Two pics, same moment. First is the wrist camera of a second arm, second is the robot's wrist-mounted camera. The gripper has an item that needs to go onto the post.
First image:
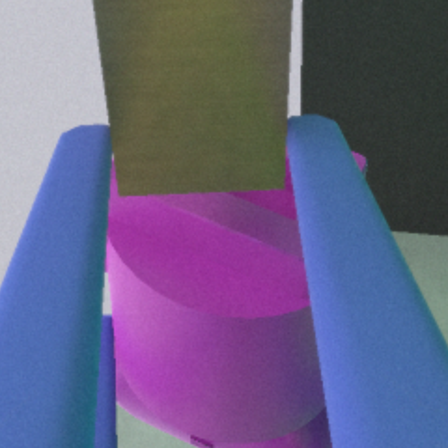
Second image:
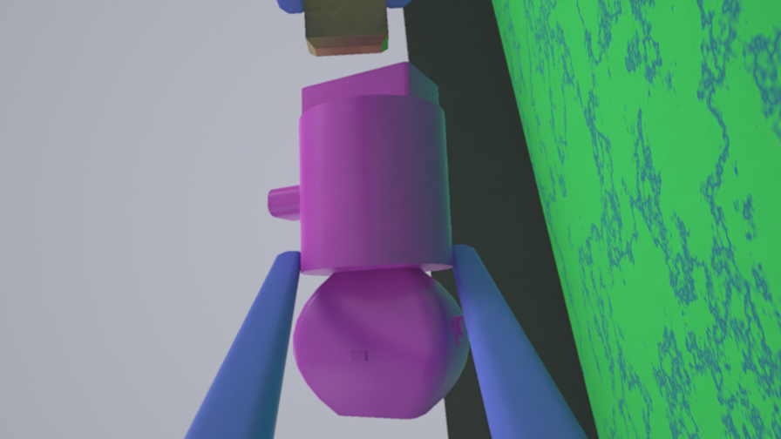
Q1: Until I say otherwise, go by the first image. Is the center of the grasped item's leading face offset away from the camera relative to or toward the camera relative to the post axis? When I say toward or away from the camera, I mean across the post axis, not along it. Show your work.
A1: The first image: leading end at (236, 166), post at (200, 174)
The second image: leading end at (369, 87), post at (348, 51)
Let g be the gap along the axis, d the offset away from the first image's camera, and s the offset to the right in the first image
s ≈ 4.7 mm
In the first image it looks -0.9 mm out along the axis: 0.59 g - 0.81 d + 0.02 s = -0.9
In the second image it looks 9.4 mm out along the axis: 0.9 g + 0.43 d - 0.02 s = 9.4
Solving: g = 7.4 mm, d = 6.6 mm
So: away

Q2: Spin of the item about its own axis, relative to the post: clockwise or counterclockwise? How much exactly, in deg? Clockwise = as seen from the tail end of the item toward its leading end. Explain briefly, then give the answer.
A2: Across its leading end, its midline runs from (134, 125) to (344, 209)
Matched to the post, that would run from (120, 169) to (352, 163)
So it's rolled about 29° counterclockwise
So: 29 degrees counterclockwise

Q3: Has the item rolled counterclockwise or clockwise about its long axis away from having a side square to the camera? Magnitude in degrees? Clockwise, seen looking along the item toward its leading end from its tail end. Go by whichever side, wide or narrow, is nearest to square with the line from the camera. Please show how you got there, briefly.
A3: Across its leading end, its midline runs from (134, 125) to (344, 209)
Square to the camera, that would run from (120, 161) to (353, 171)
So it's rolled about 24° counterclockwise
So: 24 degrees counterclockwise

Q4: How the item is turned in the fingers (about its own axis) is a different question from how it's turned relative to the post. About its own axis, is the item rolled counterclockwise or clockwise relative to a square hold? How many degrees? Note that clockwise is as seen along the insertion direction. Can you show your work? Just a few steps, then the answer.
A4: Across its leading end, its midline runs from (134, 125) to (344, 209)
Square in the fingers, that would run from (120, 169) to (352, 163)
So it's rolled about 29° counterclockwise
So: 29 degrees counterclockwise

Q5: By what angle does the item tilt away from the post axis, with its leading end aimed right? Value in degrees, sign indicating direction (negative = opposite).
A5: 2

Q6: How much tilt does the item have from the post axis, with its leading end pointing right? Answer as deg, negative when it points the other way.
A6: 2

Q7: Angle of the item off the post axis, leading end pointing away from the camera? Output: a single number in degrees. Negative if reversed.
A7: 0
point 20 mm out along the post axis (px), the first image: (204, 258)
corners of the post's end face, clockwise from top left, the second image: (314, 48), (381, 45), (381, 53), (316, 56)
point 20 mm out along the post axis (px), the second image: (353, 126)
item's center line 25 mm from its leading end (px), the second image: (373, 179)
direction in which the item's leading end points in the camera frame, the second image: [-0.04, -0.99, 0.16]
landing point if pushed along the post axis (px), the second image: (368, 60)
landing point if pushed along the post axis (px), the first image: (236, 133)
